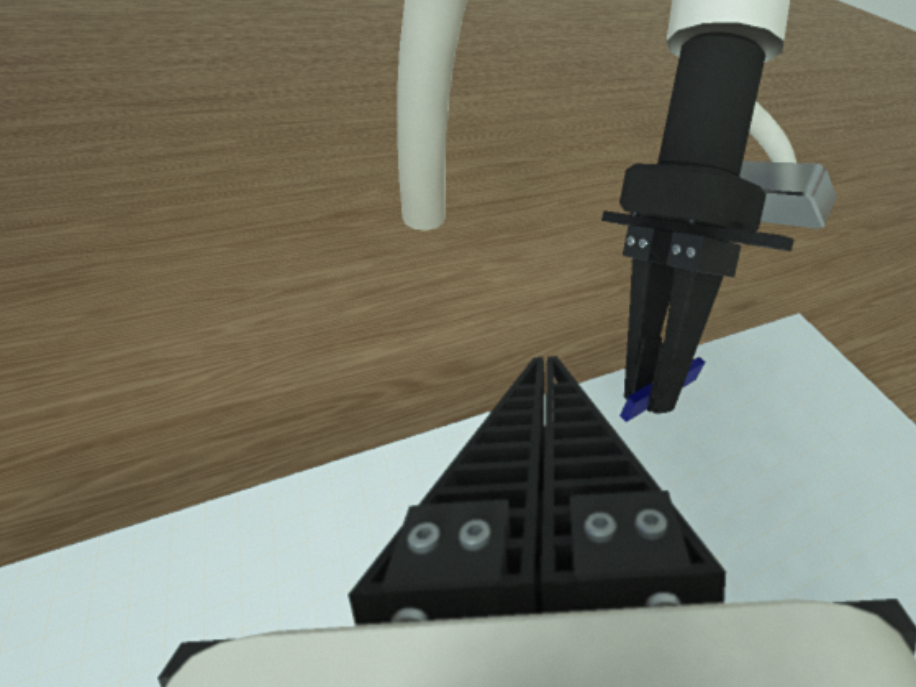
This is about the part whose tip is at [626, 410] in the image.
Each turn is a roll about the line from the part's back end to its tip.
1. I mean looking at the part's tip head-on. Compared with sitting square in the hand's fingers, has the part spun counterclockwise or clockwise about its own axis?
Clockwise
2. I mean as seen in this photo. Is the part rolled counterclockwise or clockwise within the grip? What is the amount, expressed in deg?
Clockwise, 24 deg
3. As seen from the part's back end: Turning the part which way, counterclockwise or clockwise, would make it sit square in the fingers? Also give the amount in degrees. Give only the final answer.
Clockwise, 24 deg
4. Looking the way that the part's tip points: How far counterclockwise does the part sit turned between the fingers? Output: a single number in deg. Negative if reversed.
24
